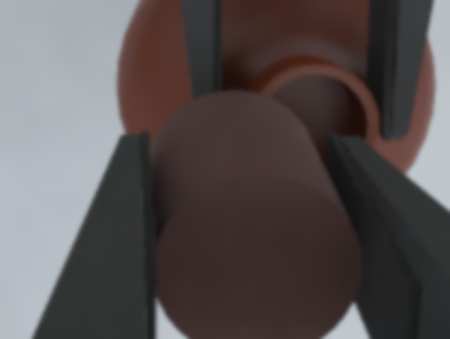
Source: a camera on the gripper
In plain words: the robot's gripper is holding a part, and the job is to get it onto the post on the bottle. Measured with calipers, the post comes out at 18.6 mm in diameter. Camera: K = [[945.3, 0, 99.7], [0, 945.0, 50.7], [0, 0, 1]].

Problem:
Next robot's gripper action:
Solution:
Swing the part's rear end 11.9 degrees up in the image, pivoting on its leading end. Shift the part 12 mm right and 6 mm up in the image. Then slide it straight on.
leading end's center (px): (231, 168)
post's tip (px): (314, 126)
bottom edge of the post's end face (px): (313, 188)
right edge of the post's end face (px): (379, 126)
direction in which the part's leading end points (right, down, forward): [0.03, -0.29, 0.96]
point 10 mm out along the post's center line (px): (327, 138)
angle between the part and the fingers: 0.0 degrees
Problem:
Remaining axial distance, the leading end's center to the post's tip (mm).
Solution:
Hard to tell from nearly end-on: about 0 to 10 mm. A side view would help.
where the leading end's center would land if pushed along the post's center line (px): (230, 164)
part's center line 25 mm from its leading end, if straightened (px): (249, 213)
